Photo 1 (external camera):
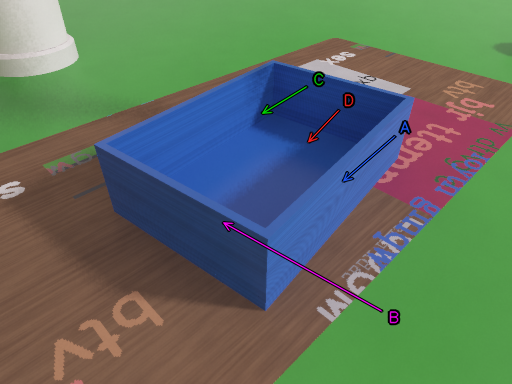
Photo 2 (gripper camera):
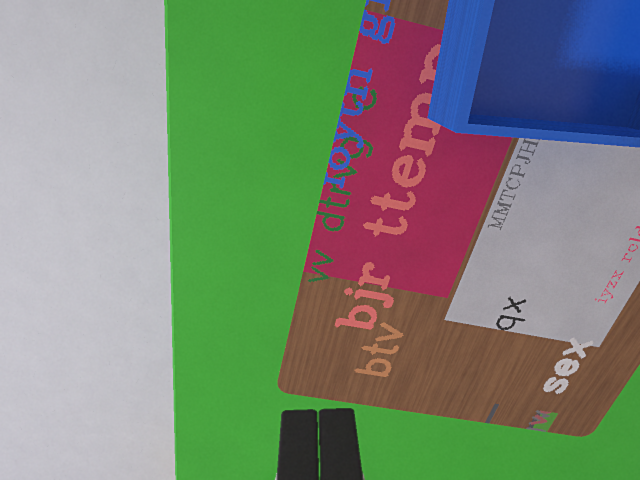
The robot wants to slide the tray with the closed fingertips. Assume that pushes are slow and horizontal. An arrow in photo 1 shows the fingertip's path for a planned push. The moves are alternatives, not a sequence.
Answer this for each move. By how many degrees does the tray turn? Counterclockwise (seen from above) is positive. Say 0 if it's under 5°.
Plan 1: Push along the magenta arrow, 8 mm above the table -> -27
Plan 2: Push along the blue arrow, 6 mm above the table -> -16
